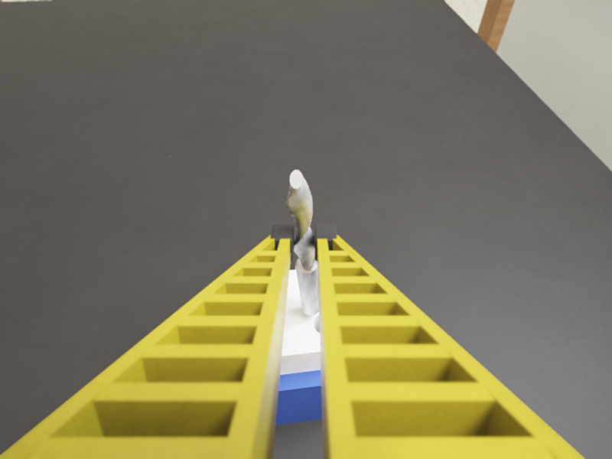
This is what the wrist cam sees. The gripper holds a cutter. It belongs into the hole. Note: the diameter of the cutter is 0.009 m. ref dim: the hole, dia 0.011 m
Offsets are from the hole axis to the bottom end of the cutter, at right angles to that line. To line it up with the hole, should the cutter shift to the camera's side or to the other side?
the camera's side

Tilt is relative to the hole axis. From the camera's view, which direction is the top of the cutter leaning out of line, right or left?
Left

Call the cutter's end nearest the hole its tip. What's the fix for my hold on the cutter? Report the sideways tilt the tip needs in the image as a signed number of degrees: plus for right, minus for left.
-3°

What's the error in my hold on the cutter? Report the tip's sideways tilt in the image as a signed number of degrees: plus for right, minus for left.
3°

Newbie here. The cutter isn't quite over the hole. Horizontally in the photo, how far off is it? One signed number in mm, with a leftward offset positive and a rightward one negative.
+6.4 mm
